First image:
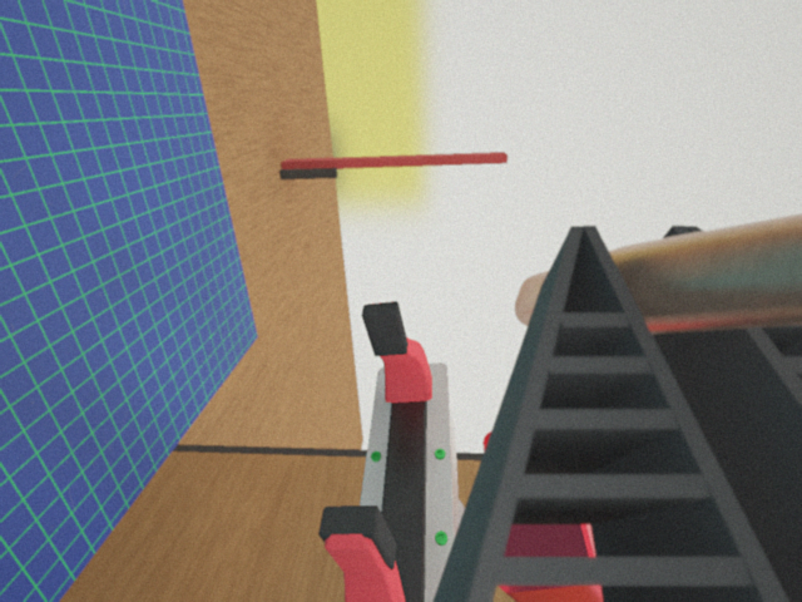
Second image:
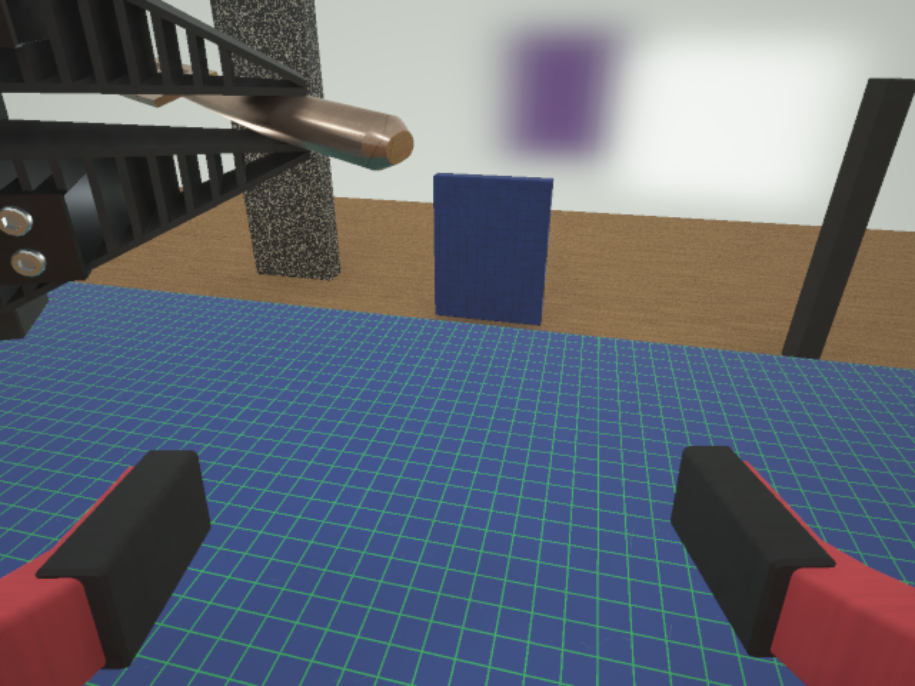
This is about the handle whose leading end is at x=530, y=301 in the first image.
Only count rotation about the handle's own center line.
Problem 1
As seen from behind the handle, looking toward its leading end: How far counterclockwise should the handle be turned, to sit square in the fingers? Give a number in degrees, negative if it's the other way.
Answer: 20
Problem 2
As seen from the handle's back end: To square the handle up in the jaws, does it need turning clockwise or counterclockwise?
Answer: counterclockwise
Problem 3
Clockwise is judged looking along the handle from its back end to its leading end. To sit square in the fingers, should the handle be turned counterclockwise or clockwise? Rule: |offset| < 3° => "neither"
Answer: counterclockwise
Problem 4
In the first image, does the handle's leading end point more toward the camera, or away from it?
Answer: away
